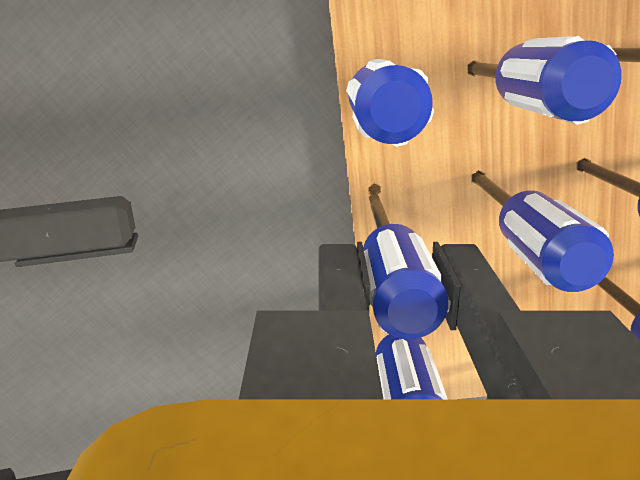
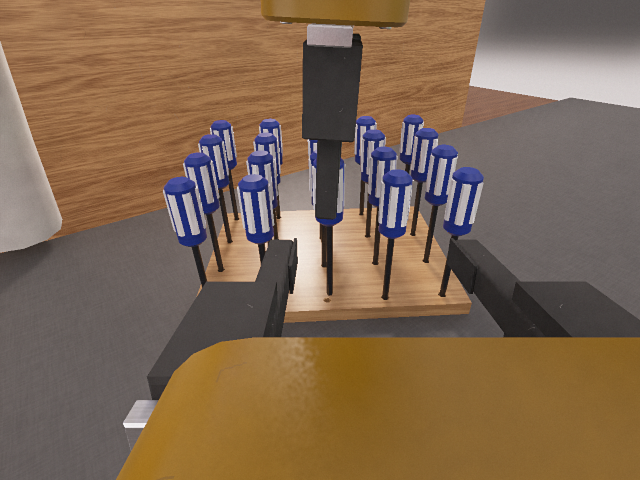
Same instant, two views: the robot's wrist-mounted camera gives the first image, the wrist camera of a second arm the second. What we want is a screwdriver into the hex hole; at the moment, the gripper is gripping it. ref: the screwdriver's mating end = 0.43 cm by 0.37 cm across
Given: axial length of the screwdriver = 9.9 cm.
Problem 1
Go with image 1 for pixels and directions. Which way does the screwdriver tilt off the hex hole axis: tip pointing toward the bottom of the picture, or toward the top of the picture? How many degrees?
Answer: 0 degrees
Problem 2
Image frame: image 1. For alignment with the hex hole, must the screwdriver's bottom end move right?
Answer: yes
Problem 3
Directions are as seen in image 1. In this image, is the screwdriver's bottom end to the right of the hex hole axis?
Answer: no
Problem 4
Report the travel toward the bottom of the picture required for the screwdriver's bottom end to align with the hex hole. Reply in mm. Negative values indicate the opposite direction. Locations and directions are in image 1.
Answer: -2
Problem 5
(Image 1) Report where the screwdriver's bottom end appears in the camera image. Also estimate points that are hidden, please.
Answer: (373, 198)
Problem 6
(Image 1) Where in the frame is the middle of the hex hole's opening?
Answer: (374, 190)
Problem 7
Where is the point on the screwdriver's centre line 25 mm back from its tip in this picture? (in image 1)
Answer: (380, 216)
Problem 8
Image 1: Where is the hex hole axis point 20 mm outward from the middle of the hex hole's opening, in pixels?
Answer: (379, 203)
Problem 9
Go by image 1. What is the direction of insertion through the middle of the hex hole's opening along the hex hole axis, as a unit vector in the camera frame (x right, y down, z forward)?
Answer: [0.01, -0.32, 0.95]
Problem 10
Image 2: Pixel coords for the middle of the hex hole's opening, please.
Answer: (327, 299)
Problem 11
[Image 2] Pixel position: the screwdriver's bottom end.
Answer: (329, 294)
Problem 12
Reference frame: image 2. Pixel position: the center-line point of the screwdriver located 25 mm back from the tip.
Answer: (329, 265)
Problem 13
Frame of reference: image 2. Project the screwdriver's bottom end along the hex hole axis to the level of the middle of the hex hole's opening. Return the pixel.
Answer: (329, 300)
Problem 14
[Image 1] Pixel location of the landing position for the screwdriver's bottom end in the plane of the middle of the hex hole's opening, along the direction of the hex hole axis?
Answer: (372, 194)
